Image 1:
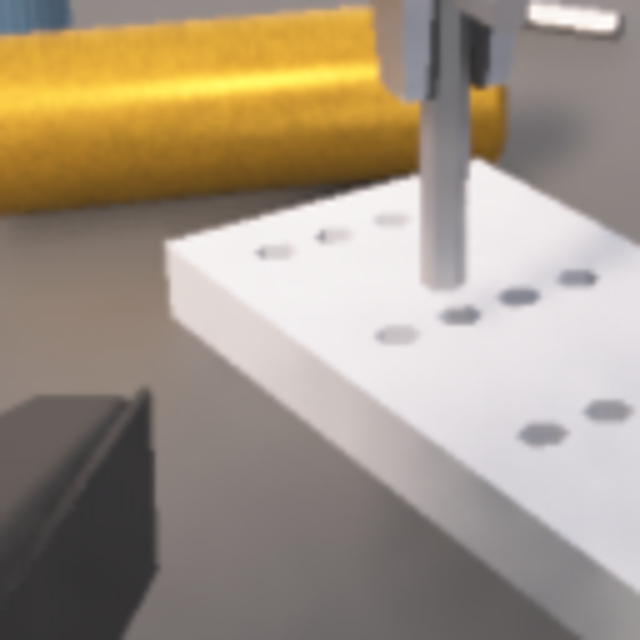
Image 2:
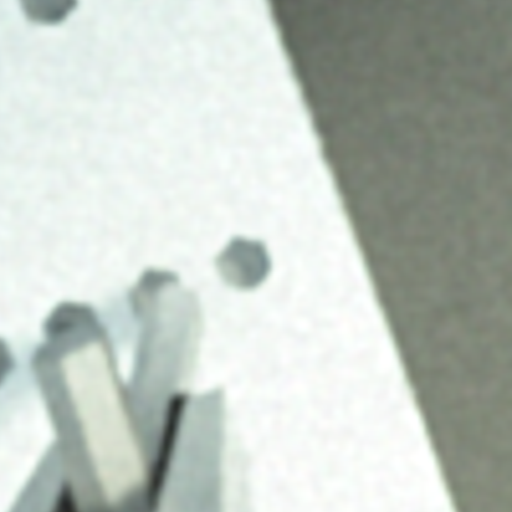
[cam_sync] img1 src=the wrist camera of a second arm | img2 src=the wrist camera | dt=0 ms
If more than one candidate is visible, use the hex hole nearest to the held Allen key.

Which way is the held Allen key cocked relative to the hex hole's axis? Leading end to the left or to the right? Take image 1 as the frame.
left
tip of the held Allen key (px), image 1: (443, 284)
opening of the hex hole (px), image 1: (459, 315)
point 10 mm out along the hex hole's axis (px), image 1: (457, 248)
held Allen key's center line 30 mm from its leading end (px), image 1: (446, 76)
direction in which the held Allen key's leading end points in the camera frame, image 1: [-0.04, 0.93, 0.36]
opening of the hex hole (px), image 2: (157, 295)
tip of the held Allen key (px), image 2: (177, 309)
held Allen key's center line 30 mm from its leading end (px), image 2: (147, 447)
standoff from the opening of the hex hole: 5.3 mm
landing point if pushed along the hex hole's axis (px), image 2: (178, 288)
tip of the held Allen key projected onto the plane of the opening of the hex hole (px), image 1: (444, 320)
